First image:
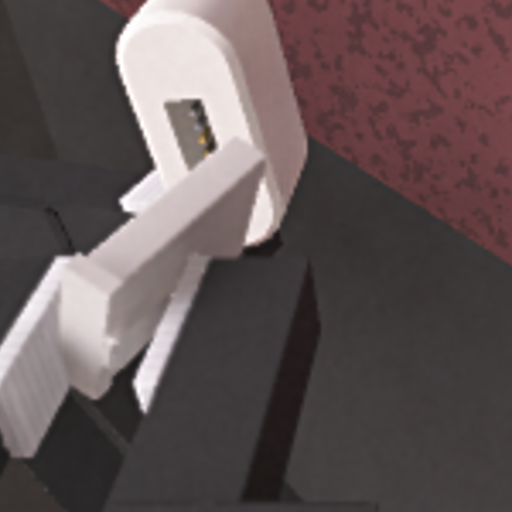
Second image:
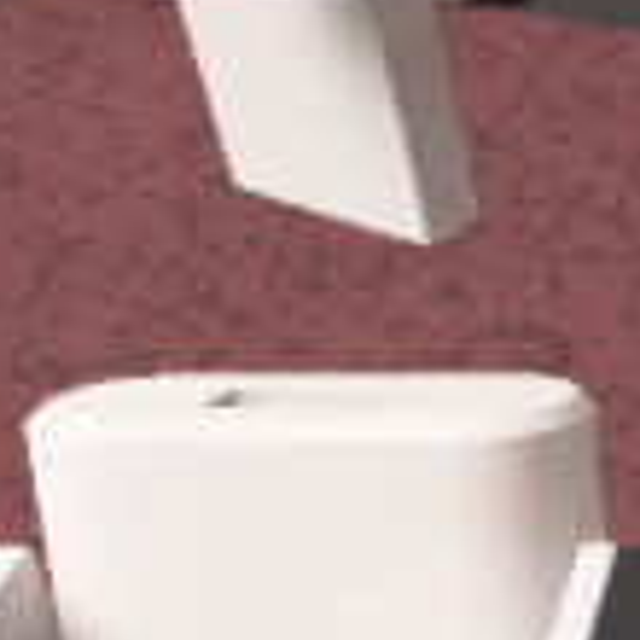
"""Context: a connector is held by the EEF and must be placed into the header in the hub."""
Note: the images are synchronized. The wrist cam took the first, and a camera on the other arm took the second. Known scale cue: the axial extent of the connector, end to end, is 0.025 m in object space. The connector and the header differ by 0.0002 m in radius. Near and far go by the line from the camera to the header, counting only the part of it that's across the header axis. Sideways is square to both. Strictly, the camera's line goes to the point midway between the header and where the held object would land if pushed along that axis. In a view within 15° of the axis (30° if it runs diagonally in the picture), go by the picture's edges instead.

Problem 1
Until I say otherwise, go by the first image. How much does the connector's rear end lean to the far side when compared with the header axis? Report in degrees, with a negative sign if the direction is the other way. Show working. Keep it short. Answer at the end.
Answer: If it were straight, the connector would be seen about 39° from end-on
It's seen about 53° from end-on
Its rear end leans 53 - 39 = 14° to the far side, so its leading end points to the near side
Answer: 14
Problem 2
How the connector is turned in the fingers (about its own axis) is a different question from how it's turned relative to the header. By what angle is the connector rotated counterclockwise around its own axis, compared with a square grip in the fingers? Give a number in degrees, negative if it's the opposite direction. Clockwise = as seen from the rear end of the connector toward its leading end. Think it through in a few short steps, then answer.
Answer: Across its leading end, its midline runs from [223, 184] to [255, 205]
Square in the fingers, that would run from [223, 190] to [255, 199]
So it's rolled about 23° clockwise
Answer: -23
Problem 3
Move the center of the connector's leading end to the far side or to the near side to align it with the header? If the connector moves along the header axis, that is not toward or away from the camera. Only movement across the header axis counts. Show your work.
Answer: The first image: leading end at [239, 195], header at [203, 161]
The second image: leading end at [356, 203], header at [356, 398]
Let g be the gap along the axis, d the offset away from the first image's camera, and s the offset to the right in the first image
s ≈ 5.4 mm
In the first image it looks 1.5 mm out along the axis: 0.61 g + 0.79 d - 0.03 s = 1.5
In the second image it looks 12.2 mm out along the axis: 0.98 g - 0.18 d + 0.11 s = 12.2
Solving: g = 10.7 mm, d = -6.2 mm
Answer: far side
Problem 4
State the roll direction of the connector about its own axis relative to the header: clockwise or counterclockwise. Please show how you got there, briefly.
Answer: Across its leading end, its midline runs from [223, 184] to [255, 205]
Matched to the header, that would run from [223, 192] to [255, 198]
So it's rolled about 30° clockwise
Answer: clockwise
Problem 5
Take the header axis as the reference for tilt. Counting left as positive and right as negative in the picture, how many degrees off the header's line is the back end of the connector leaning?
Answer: 17°
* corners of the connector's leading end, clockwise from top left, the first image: [234, 132], [269, 154], [243, 251], [212, 231]
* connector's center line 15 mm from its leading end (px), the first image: [151, 274]
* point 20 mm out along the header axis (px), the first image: [149, 261]
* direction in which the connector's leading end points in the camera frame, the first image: [0.41, -0.57, 0.71]
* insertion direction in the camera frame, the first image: [0.05, -0.60, 0.80]
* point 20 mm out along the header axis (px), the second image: [319, 57]
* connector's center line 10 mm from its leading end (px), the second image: [316, 53]
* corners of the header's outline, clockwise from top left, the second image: [195, 407], [229, 389], [510, 389], [489, 407]
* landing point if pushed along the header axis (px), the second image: [374, 370]
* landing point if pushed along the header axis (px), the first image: [262, 145]
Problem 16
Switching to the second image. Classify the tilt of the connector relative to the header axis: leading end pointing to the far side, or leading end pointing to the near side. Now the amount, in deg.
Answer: far side, 20°
